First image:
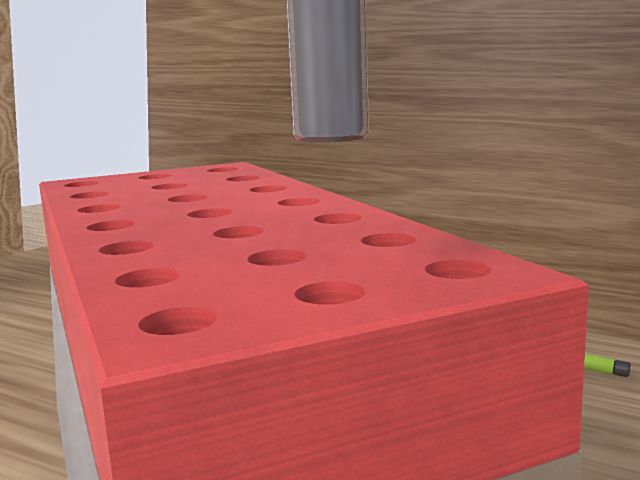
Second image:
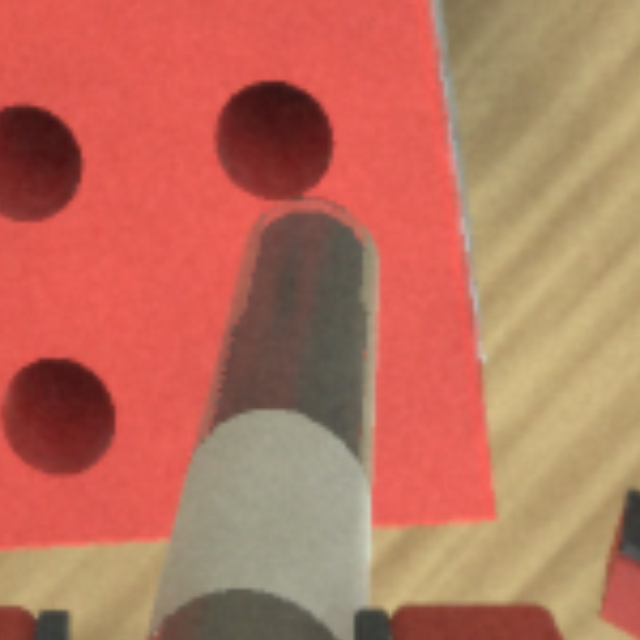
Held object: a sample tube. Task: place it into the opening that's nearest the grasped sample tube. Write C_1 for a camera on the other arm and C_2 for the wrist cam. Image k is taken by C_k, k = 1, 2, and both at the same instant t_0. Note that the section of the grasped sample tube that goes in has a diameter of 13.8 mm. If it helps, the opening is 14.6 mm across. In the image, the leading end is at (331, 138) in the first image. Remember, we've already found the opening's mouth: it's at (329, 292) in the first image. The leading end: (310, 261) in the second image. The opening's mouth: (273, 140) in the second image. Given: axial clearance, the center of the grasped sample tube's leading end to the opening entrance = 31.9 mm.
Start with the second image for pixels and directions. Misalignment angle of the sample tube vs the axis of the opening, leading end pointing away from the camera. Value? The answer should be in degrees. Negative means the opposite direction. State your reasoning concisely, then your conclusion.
If it were straight, the sample tube would be seen about 24° from end-on
It's seen about 24° from end-on
Its rear end leans 24 - 24 = 0°
Answer: 0
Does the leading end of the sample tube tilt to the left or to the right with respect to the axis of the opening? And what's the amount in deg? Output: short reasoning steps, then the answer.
Leading end at (310, 261)
50 mm back along its center line: (265, 586)
If it were straight, that would be at (265, 586)
The difference has a component of 0.0 px to the left
At about 15.03 px/mm, that's 0.0 / 15.03 = 0.0 mm
Its rear end leans asin(0.0 / 50) = 0° that way
Answer: 0°
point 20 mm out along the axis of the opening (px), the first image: (325, 196)
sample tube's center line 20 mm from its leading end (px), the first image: (327, 24)
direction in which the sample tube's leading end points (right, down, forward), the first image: [0.04, 0.97, 0.25]
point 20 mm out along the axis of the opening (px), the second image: (258, 207)
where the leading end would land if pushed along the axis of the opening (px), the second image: (327, 145)
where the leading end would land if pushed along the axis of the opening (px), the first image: (337, 302)
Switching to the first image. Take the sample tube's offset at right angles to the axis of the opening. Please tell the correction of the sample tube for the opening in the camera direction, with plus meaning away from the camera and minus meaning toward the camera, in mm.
+6.3 mm
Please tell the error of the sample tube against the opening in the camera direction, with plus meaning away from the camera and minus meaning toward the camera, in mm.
-6.3 mm
